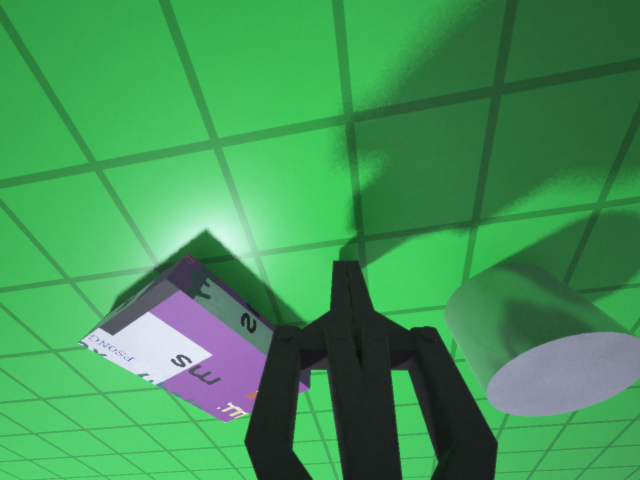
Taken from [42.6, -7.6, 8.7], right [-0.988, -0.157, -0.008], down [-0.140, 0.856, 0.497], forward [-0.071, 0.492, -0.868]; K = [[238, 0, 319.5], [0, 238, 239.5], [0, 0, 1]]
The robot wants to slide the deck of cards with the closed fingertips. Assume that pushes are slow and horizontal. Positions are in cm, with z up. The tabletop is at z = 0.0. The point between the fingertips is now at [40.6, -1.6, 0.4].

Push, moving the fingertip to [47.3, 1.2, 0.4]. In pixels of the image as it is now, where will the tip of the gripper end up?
[192, 300]

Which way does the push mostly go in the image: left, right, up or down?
left

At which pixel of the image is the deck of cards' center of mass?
[210, 351]

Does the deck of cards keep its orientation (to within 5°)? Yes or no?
No
